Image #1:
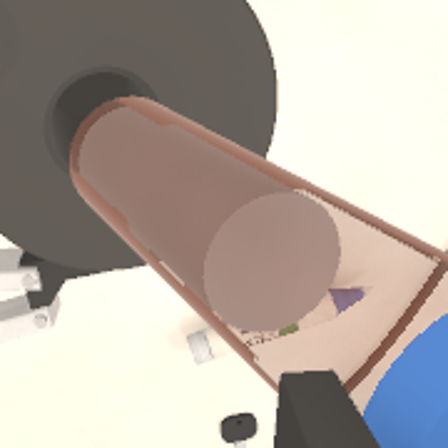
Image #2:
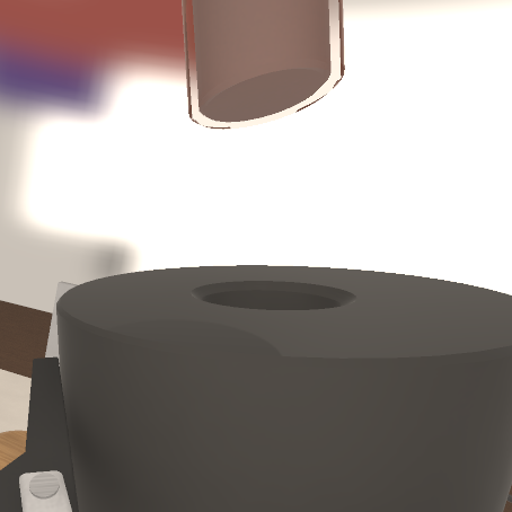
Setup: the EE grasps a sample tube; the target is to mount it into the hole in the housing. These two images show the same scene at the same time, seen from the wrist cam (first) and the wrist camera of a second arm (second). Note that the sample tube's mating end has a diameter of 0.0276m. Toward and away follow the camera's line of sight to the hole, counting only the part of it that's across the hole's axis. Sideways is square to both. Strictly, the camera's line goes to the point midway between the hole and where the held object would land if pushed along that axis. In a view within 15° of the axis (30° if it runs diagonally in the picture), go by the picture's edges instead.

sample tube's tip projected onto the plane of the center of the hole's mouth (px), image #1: (109, 112)
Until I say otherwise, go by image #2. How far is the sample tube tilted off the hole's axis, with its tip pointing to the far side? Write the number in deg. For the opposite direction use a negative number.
-10
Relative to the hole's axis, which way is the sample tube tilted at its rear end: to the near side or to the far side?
far side
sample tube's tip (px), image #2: (261, 102)
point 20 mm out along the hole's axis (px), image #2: (276, 197)
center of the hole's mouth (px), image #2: (267, 293)
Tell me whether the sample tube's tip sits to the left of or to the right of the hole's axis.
left
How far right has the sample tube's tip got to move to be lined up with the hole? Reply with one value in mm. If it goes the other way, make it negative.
4.3
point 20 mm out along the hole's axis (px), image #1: (110, 149)
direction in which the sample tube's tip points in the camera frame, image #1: [-0.23, -0.41, 0.88]
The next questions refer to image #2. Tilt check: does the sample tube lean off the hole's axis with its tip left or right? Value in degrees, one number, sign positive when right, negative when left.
7
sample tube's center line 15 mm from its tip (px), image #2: (257, 23)
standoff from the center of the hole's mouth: 38.1 mm
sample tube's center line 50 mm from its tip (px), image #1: (209, 217)
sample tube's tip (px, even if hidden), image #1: (125, 156)
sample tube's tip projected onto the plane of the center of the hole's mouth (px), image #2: (246, 292)
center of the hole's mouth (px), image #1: (103, 127)
